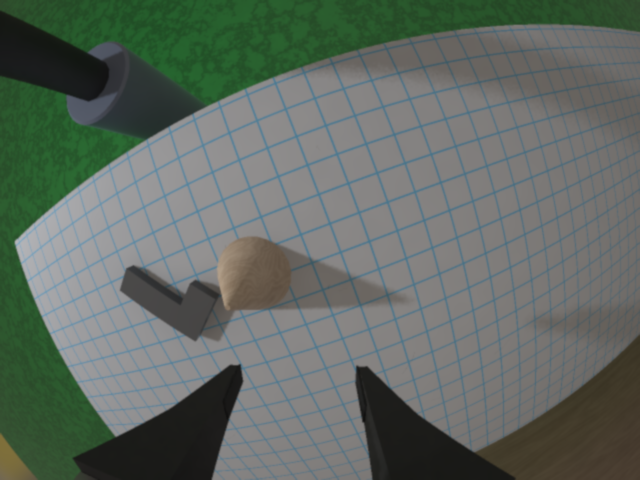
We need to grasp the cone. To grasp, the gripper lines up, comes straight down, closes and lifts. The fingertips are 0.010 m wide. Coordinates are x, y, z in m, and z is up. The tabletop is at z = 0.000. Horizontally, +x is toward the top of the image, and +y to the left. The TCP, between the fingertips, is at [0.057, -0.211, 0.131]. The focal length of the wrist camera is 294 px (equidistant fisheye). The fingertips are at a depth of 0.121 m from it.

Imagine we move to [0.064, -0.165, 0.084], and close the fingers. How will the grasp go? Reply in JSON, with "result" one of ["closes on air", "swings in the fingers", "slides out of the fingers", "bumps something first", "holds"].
{"result": "closes on air"}
